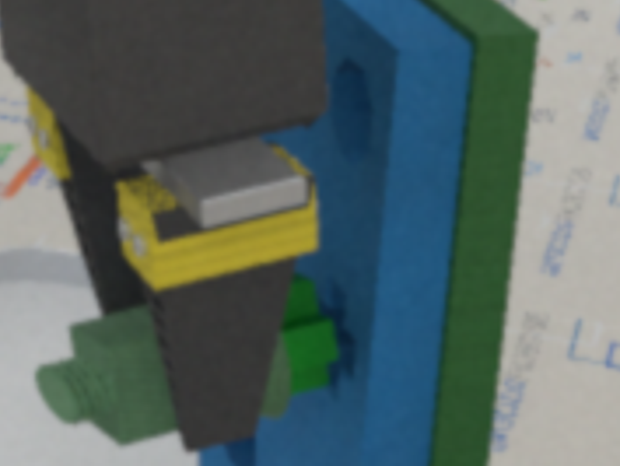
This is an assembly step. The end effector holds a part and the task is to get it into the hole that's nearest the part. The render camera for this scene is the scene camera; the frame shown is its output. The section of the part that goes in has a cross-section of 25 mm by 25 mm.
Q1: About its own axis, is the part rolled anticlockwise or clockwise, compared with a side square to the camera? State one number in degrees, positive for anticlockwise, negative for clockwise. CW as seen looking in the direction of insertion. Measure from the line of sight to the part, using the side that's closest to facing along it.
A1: -17
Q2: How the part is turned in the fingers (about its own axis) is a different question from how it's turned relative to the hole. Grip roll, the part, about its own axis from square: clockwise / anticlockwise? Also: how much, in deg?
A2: 14° anticlockwise
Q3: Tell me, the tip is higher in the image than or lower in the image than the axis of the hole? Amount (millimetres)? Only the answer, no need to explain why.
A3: 2.7 mm higher
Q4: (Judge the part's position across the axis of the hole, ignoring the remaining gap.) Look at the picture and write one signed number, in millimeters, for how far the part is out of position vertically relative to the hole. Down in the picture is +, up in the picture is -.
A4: -2.7 mm
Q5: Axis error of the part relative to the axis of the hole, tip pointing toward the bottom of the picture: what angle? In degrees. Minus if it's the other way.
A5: -8
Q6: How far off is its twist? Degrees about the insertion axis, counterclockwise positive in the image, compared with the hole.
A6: +14
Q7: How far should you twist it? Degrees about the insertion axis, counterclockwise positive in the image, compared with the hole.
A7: -14
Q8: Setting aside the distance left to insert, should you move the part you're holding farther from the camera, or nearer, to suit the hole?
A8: Farther
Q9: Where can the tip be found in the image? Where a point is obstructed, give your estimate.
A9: (314, 327)
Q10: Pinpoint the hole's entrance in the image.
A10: (332, 337)
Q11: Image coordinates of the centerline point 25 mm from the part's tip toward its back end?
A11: (210, 354)
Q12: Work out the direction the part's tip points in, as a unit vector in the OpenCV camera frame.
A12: [0.94, -0.23, 0.27]
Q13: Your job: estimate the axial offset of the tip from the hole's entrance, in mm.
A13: 7.8
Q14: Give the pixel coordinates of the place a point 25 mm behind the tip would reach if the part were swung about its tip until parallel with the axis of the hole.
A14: (208, 338)
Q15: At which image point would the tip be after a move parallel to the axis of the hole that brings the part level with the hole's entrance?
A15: (346, 324)
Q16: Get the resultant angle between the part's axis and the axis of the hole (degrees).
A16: 8
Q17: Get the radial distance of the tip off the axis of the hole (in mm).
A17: 10.3
